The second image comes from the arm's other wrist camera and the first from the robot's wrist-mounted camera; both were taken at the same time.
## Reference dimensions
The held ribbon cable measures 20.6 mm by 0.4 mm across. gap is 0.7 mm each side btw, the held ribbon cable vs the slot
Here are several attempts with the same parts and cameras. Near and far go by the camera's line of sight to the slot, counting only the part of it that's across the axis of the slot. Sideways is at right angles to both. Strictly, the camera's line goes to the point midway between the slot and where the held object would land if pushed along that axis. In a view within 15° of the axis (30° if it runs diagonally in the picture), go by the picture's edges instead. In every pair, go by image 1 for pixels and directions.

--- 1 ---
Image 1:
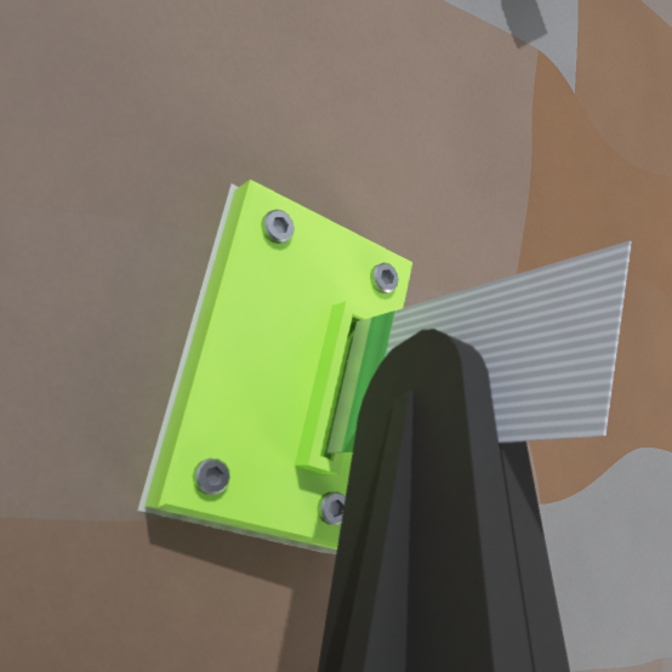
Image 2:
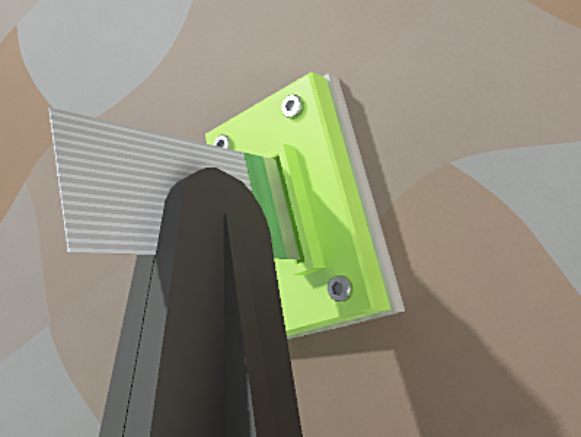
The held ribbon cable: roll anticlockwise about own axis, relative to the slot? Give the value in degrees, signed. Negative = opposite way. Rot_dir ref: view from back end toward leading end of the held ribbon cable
0

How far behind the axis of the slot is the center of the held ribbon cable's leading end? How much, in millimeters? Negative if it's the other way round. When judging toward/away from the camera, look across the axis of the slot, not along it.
0.0

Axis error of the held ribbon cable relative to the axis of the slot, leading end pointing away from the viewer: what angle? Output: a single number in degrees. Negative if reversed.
0

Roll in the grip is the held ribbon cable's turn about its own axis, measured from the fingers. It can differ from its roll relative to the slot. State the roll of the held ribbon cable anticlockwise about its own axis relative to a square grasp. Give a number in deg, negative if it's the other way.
0

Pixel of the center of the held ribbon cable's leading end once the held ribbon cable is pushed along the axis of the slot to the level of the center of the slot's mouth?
x=342, y=386

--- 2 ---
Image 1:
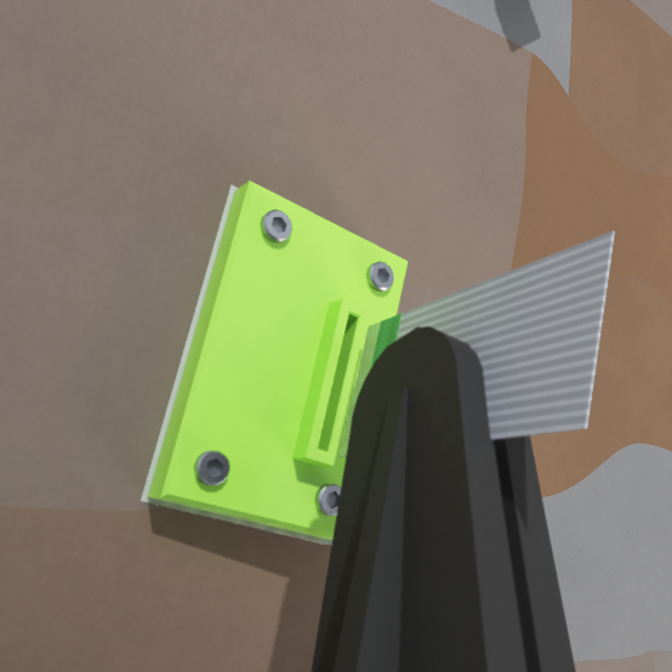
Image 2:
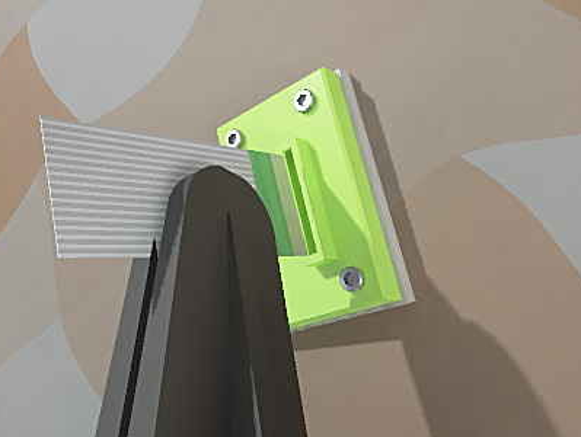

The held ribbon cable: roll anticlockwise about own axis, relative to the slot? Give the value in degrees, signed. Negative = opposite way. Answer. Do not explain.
0

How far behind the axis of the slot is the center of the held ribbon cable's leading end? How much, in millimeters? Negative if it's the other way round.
0.2

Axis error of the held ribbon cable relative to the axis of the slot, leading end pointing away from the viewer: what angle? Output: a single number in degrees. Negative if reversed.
5

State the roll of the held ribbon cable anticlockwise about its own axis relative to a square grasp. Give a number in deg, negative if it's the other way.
0

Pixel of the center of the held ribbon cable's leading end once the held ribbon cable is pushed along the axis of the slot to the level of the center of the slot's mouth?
x=342, y=392

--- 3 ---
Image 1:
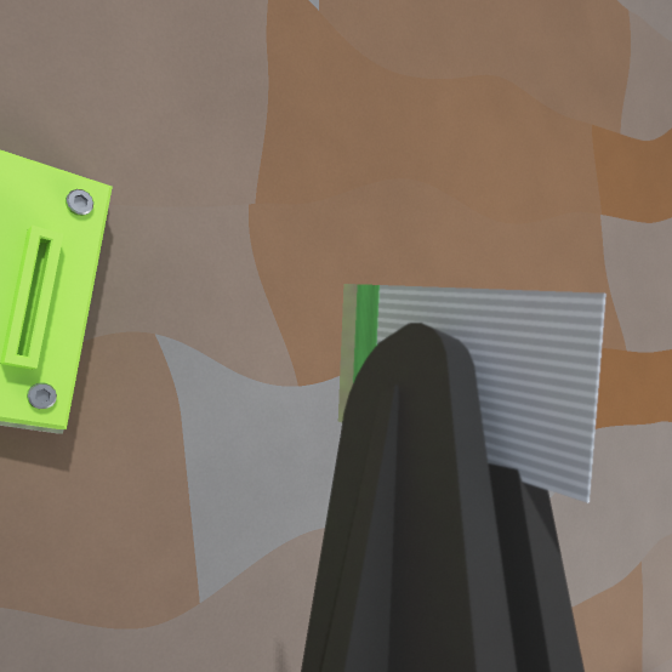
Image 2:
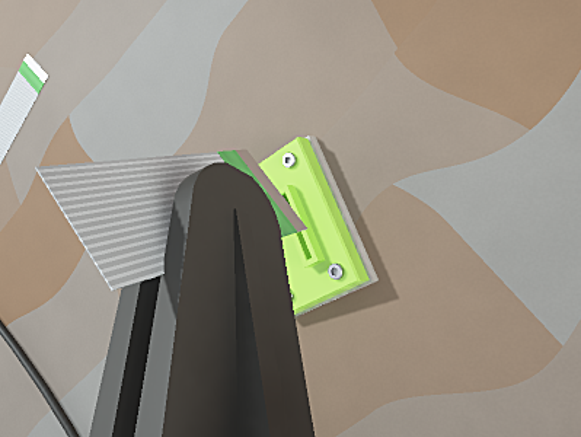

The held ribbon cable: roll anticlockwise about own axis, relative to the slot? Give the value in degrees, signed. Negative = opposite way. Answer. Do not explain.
12

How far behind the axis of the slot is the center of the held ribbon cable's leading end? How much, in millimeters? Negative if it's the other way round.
24.6

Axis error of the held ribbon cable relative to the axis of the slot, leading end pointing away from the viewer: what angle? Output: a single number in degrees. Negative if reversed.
5

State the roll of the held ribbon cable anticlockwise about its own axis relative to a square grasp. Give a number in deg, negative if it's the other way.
19

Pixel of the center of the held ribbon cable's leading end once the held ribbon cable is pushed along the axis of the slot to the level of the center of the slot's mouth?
x=201, y=373

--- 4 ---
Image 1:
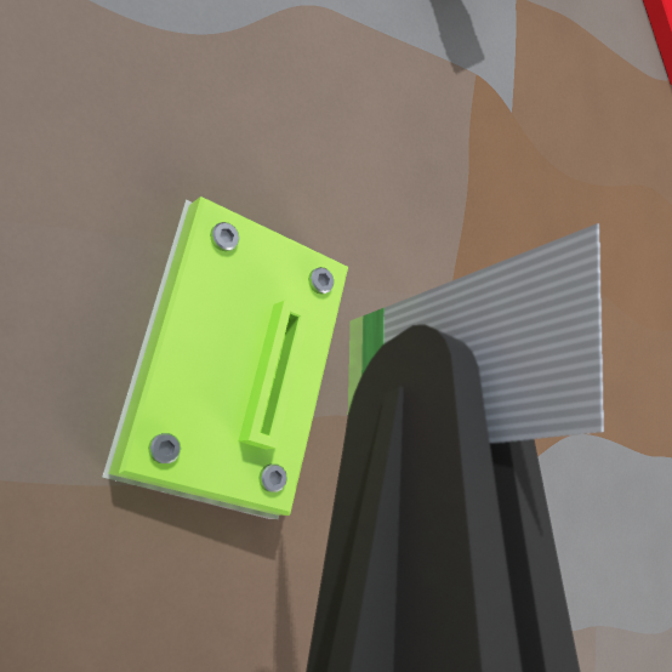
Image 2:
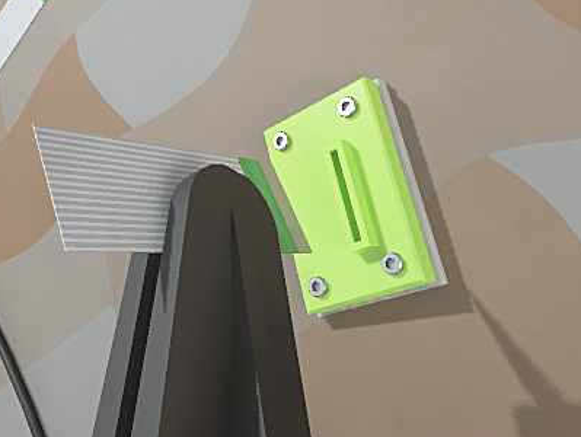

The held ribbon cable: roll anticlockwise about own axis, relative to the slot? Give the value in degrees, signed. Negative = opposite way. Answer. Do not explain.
12

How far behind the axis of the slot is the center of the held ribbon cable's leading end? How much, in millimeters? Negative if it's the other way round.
-1.9

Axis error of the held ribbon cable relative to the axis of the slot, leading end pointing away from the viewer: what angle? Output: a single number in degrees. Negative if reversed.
4

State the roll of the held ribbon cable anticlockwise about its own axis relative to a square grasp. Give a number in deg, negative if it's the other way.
12

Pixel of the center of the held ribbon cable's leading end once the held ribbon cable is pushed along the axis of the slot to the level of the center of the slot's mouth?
x=276, y=401

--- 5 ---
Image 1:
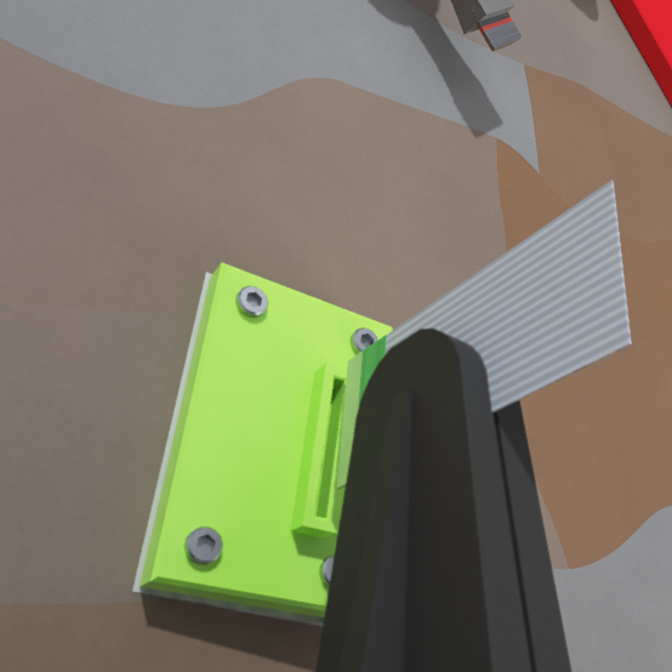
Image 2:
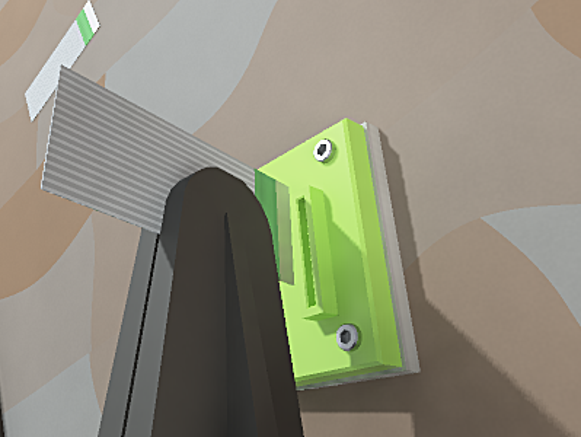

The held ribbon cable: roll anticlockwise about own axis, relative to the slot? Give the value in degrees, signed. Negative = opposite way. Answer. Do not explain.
1

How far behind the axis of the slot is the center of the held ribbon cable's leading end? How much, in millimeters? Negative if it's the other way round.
1.6

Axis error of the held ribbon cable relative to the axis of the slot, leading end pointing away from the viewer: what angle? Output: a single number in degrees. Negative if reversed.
-7

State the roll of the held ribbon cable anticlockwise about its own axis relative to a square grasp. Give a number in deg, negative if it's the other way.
-1

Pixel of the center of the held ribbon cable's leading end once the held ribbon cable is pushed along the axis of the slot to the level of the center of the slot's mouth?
x=332, y=429
